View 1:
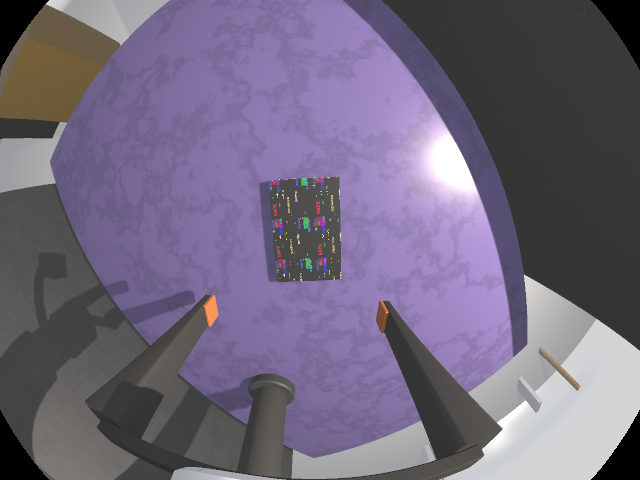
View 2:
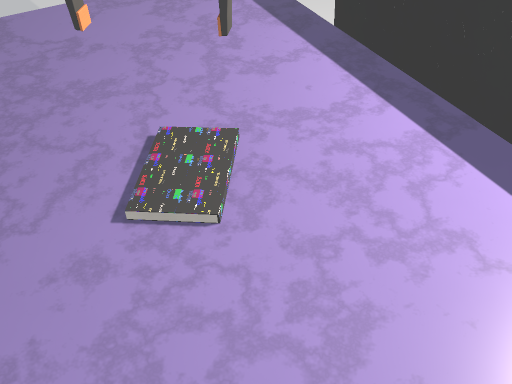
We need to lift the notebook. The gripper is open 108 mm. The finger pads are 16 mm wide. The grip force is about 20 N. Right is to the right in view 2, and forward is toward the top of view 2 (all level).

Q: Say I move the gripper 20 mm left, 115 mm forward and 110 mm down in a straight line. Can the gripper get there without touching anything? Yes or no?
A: Yes
